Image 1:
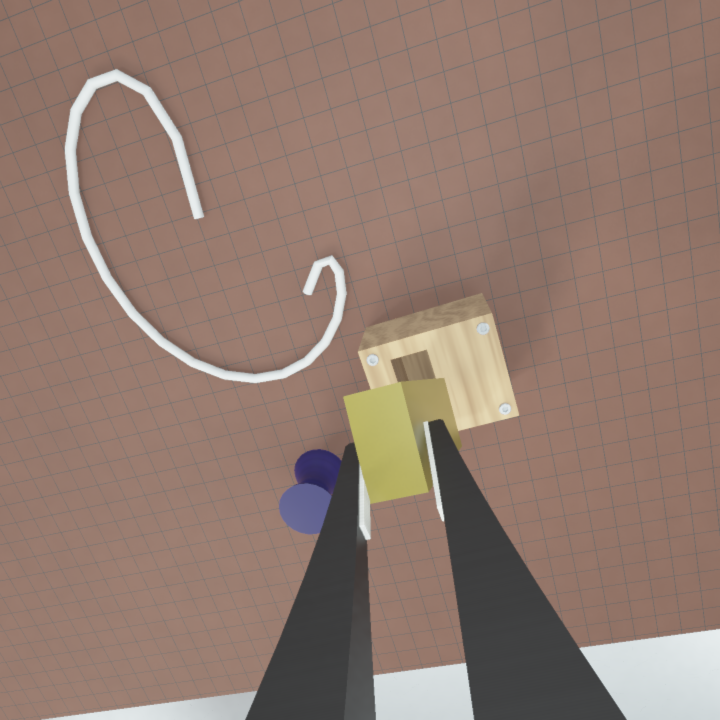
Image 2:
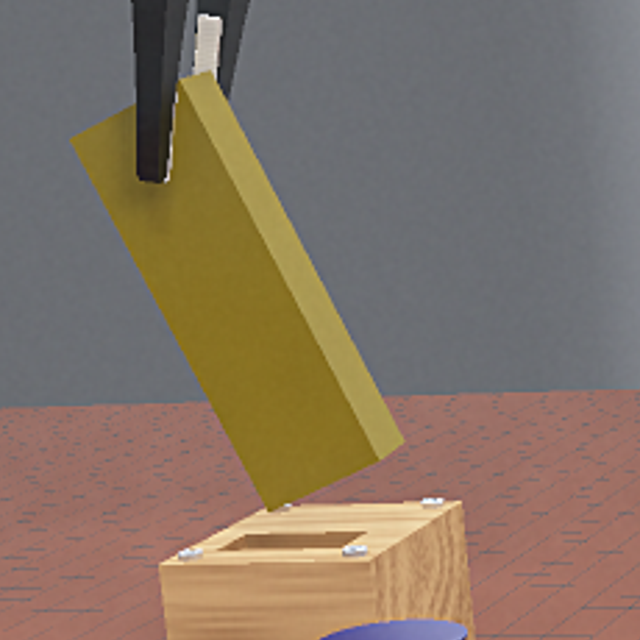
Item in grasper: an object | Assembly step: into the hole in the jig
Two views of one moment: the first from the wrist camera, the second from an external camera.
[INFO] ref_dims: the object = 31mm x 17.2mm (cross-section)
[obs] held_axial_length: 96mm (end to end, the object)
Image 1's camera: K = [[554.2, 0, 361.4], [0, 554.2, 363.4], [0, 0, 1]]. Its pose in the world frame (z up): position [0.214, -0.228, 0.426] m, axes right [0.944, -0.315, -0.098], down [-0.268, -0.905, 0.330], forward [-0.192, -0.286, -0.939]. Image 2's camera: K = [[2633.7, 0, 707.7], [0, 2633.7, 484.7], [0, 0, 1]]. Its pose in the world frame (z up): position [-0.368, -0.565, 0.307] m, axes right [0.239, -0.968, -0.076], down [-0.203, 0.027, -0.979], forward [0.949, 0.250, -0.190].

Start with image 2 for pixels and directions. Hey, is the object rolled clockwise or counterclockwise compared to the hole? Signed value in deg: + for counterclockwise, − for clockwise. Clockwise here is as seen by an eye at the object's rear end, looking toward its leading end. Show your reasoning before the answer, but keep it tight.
Across its leading end, its midline runs from (282, 503) to (392, 451)
Matched to the hole, that would run from (282, 503) to (392, 451)
So it's rolled about 0°
Answer: 0

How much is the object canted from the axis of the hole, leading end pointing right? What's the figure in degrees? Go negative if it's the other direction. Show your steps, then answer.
Leading end at (337, 477)
50 mm back along its center line: (235, 284)
If it were straight, that would be at (314, 262)
The difference has a component of 81.3 px left
At about 4.43 px/mm, that's 81.3 / 4.43 = 18.4 mm
Its rear end leans asin(18.4 / 50) = 22° that way, so its leading end points right
Answer: +22

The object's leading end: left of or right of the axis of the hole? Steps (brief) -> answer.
Leading end at (337, 477), hole at (292, 540)
Gap along the axis ≈ 13.9 mm
Pushed straight in, it lands at (343, 535)
Its miss has a component of 50.8 px right
Scale that way ≈ 4.35 px/mm
Offset = 50.8 / 4.35 = 11.7 mm
Answer: Right

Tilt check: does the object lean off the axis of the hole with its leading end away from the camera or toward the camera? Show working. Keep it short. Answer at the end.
If it were straight, the object would be seen about 80° from end-on
It's seen about 85° from end-on
Its rear end leans 85 - 80 = 5° away from the camera, so its leading end points toward the camera
Answer: Toward
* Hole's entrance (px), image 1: (418, 385)
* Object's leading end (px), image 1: (434, 416)
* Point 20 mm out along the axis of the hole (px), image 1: (418, 402)
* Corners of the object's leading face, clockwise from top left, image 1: (407, 387), (444, 377), (462, 446), (424, 454)
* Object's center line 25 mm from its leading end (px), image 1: (425, 421)
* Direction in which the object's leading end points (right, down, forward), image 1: [0.27, 0.01, 0.96]
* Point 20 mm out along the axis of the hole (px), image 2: (283, 456)
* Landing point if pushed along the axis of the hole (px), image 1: (433, 403)
